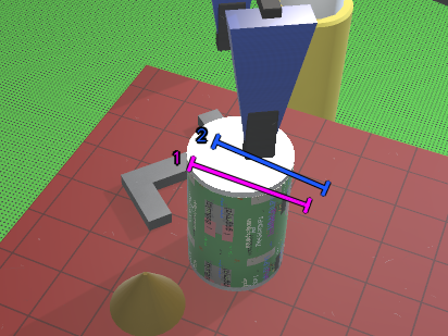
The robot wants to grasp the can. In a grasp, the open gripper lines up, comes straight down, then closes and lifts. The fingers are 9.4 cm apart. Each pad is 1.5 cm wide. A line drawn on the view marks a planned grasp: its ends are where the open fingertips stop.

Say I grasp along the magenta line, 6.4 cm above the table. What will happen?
It's held firmly, and lifts cleanly.
